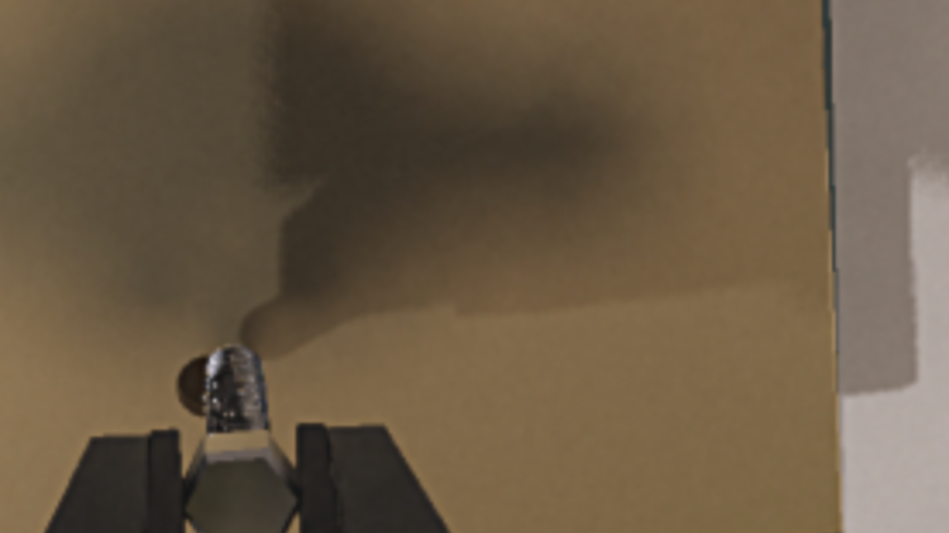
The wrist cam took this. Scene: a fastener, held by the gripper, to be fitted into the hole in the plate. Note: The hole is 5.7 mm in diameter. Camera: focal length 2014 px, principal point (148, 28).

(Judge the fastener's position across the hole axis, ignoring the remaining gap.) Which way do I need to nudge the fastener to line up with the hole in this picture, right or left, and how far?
Left, 2.2 mm
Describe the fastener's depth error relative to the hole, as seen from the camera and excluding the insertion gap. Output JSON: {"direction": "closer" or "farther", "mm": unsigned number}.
{"direction": "closer", "mm": 3.0}
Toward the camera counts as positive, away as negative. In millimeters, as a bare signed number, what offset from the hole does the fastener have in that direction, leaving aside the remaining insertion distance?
3.0
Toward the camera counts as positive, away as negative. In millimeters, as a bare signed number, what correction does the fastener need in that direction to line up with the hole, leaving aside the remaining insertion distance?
-3.0
